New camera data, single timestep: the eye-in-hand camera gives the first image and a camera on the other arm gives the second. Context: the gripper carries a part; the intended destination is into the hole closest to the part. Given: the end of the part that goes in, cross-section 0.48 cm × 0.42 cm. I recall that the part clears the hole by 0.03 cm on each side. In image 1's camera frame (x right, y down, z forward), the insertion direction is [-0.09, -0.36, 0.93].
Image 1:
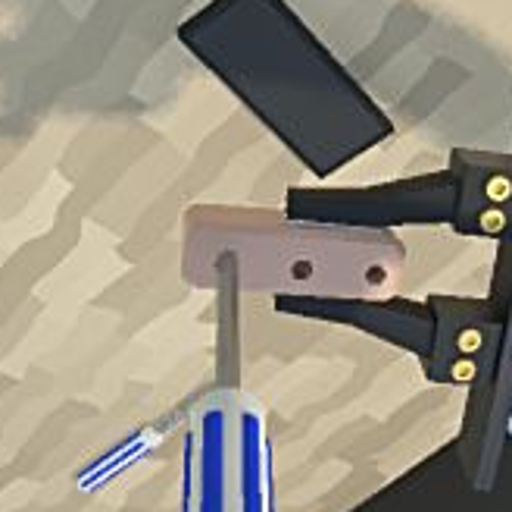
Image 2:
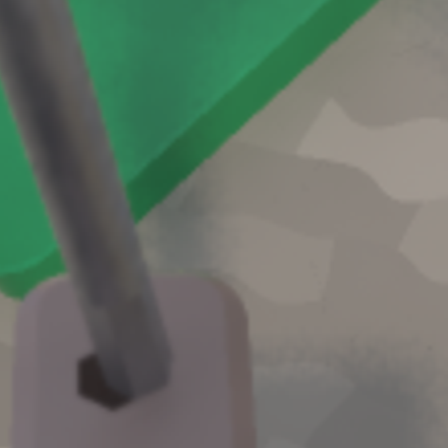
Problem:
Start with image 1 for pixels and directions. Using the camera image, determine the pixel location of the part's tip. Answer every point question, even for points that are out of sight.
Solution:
(227, 257)
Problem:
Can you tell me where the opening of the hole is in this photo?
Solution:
(226, 264)
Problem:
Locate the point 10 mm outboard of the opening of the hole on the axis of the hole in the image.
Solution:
(230, 280)
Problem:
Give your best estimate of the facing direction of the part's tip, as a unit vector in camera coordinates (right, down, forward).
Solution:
[0.00, -0.52, 0.86]
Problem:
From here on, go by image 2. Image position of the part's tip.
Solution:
(141, 373)
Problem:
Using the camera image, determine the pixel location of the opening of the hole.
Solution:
(112, 376)
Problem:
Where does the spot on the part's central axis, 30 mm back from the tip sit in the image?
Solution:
(33, 41)
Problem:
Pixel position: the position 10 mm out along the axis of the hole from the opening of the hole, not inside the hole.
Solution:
(108, 287)
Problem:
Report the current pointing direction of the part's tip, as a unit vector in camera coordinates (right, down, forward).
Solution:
[0.20, 0.66, 0.72]
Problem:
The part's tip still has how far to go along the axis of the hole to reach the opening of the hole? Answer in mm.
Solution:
1 mm
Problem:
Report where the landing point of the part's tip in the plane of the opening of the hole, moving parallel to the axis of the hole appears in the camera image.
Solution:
(141, 378)
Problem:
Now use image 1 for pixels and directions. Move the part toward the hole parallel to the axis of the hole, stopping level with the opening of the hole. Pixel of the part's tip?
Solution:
(227, 257)
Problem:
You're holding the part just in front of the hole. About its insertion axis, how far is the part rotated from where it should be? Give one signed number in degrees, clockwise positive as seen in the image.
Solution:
+7.8°
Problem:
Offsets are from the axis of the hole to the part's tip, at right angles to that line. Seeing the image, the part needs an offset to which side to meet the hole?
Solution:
The left
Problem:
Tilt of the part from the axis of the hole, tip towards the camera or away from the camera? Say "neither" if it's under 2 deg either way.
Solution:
Towards
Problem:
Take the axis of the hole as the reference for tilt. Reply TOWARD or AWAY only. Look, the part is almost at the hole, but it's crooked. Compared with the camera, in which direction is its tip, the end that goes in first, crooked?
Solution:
TOWARD
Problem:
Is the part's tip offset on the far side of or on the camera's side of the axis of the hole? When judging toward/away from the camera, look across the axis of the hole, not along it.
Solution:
Camera's side
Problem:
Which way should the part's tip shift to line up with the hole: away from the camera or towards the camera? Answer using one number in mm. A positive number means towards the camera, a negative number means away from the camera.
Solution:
-2
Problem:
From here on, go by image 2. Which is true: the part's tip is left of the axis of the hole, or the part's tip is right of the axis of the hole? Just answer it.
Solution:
Right
